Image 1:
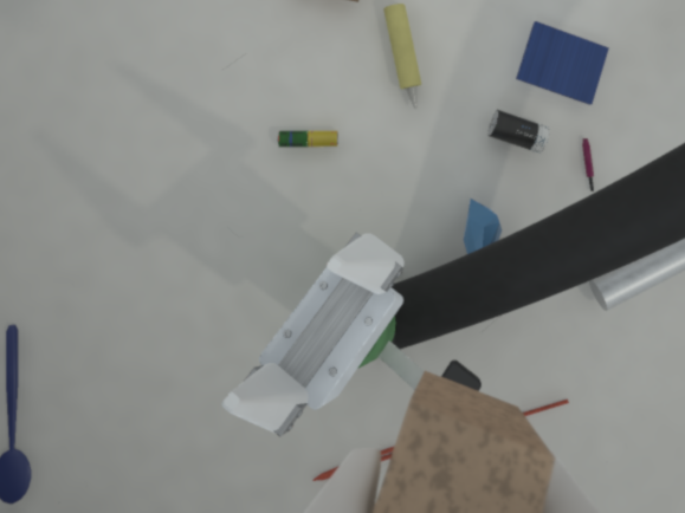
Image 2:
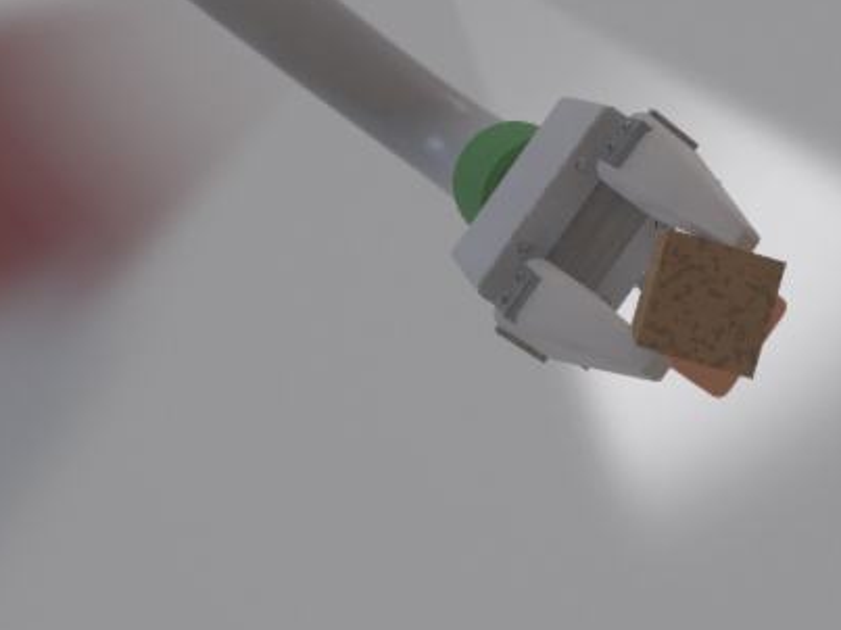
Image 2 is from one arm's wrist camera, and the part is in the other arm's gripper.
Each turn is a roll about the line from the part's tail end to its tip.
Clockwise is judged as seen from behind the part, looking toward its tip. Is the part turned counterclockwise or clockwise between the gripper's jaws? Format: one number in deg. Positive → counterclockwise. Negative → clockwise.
-19
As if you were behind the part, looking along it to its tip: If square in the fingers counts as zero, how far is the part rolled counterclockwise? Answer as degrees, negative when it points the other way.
-19
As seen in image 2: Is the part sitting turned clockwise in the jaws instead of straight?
no
